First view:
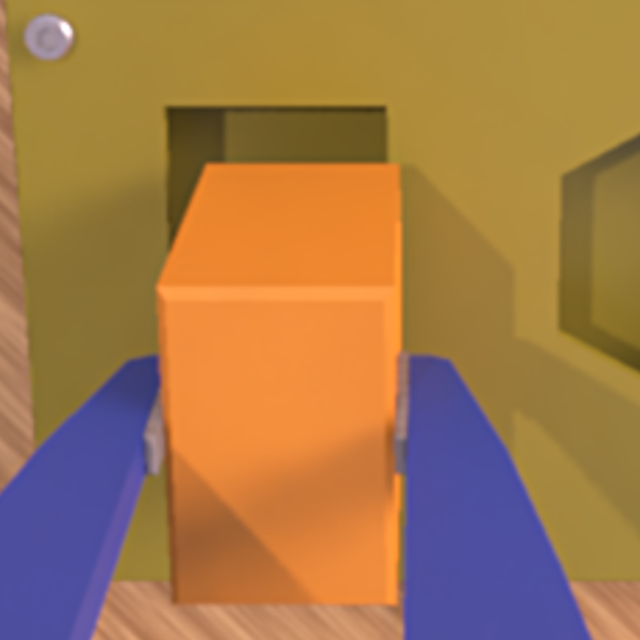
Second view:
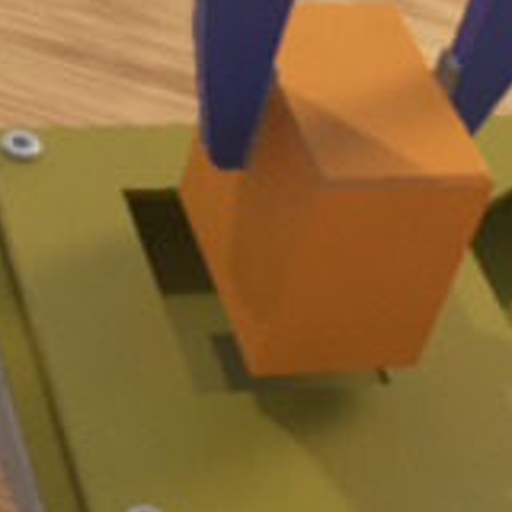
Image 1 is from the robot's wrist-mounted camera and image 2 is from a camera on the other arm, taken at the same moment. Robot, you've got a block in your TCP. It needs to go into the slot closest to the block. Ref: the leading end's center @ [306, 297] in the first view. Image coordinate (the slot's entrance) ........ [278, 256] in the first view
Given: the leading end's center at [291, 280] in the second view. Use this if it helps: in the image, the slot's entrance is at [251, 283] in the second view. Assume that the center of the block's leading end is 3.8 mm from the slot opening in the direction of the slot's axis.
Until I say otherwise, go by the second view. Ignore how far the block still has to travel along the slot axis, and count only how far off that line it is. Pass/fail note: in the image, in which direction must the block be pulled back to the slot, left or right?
Left
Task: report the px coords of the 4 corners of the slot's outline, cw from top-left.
[120, 189], [299, 183], [390, 383], [197, 394]
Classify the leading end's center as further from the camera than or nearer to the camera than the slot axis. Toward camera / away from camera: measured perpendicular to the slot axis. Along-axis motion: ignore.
nearer
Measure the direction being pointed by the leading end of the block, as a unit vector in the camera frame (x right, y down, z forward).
[-0.13, 0.70, 0.71]
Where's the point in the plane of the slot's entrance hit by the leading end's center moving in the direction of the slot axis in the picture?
[284, 300]
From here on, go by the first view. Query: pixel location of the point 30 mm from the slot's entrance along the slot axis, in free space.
[249, 380]
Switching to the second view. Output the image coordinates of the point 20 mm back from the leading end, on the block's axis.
[330, 171]
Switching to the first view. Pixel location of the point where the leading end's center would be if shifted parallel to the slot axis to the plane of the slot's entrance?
[309, 283]
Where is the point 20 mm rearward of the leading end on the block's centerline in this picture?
[291, 381]
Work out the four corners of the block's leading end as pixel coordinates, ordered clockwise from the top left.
[216, 168], [392, 168], [393, 420], [224, 420]
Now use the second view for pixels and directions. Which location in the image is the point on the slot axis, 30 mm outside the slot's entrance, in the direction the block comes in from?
[307, 117]
